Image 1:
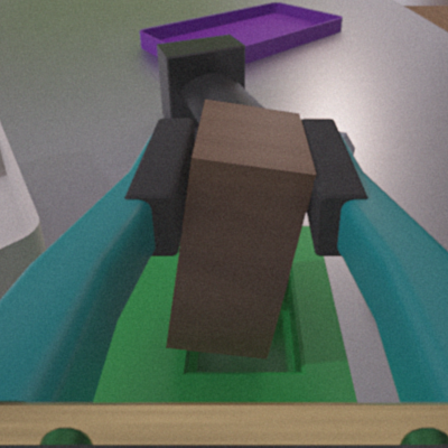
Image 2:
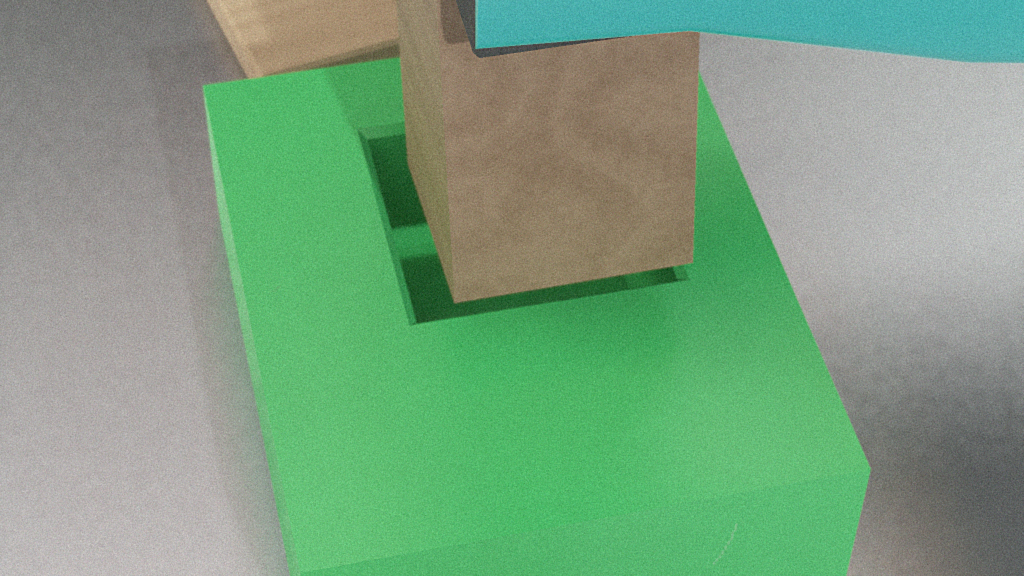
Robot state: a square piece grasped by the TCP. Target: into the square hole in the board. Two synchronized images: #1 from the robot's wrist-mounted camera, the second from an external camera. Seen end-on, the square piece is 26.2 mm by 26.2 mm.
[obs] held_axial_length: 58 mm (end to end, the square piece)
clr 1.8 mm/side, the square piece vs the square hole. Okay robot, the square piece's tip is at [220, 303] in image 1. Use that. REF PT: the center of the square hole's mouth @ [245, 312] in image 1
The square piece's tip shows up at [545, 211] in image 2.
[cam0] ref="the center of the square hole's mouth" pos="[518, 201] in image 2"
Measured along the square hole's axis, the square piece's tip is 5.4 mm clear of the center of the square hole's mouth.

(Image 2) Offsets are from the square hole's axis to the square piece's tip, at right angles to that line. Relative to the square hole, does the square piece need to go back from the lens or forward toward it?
Back from the lens, 7 mm.
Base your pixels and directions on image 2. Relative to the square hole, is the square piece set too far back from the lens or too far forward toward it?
Too far forward toward the lens, 7 mm.
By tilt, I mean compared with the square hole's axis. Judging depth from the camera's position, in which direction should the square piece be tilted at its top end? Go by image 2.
Toward the camera's position
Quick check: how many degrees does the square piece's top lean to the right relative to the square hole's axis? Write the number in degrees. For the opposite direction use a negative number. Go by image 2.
-3
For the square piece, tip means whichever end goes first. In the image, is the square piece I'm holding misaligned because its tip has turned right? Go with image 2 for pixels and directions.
Yes
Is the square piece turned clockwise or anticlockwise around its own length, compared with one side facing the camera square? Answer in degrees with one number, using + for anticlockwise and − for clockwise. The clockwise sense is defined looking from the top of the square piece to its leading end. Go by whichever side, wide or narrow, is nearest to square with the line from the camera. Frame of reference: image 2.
13
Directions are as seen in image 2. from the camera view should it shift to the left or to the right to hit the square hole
to the left
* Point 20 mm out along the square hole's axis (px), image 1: [245, 261]
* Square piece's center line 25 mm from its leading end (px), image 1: [233, 236]
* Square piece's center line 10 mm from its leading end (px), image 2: [543, 137]
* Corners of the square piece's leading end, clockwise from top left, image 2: [407, 163], [627, 128], [692, 262], [454, 302]
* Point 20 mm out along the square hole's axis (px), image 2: [521, 72]
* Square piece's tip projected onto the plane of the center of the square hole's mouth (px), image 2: [544, 244]
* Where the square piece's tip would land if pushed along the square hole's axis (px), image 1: [220, 316]
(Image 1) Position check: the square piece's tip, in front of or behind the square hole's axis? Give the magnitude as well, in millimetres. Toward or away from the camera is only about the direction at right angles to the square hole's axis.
1 mm in front
